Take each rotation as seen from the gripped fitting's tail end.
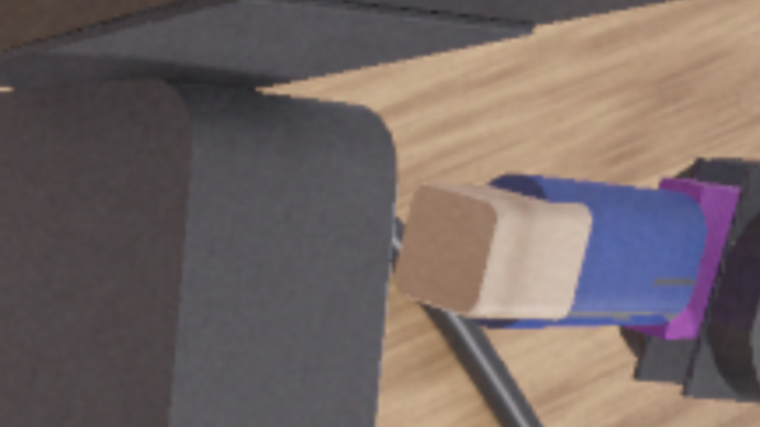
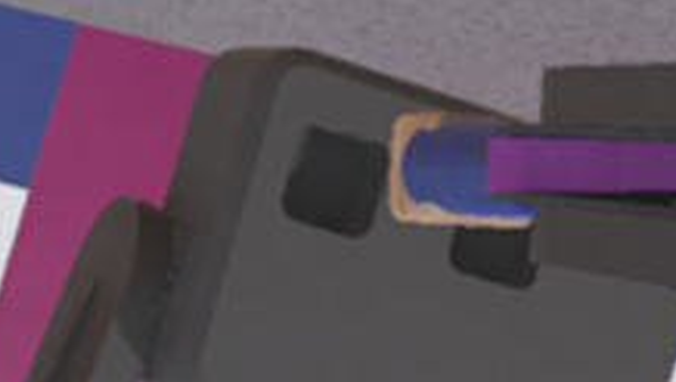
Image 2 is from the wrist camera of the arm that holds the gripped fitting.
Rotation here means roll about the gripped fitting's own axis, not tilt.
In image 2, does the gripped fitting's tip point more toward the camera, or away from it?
away
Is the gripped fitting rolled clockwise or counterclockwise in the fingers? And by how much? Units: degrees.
0.0 degrees
